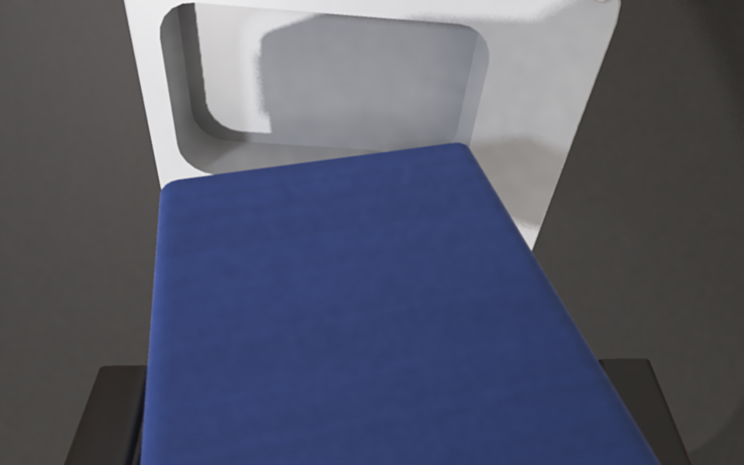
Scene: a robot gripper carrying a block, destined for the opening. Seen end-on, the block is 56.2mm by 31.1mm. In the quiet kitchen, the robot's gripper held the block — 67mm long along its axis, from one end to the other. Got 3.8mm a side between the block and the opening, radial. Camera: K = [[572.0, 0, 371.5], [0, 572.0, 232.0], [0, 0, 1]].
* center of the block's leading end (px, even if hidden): (326, 224)
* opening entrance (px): (325, 106)
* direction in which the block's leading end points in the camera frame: [-0.22, -0.67, 0.71]
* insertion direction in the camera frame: [-0.01, -0.66, 0.75]
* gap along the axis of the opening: 22 mm
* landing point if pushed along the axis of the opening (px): (330, 159)
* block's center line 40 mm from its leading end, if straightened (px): (312, 408)
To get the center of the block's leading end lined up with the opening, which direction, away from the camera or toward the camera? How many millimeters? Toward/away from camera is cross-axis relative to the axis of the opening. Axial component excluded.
toward, 13 mm
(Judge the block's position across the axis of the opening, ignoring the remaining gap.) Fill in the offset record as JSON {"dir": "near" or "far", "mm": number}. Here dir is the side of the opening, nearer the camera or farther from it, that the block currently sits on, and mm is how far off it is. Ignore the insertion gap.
{"dir": "far", "mm": 13}
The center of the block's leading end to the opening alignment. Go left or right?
left
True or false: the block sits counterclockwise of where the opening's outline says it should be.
True.
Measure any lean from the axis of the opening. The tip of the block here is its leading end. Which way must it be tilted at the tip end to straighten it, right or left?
right
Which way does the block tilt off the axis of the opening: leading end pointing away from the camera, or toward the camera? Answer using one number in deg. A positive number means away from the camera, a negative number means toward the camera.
-0.2
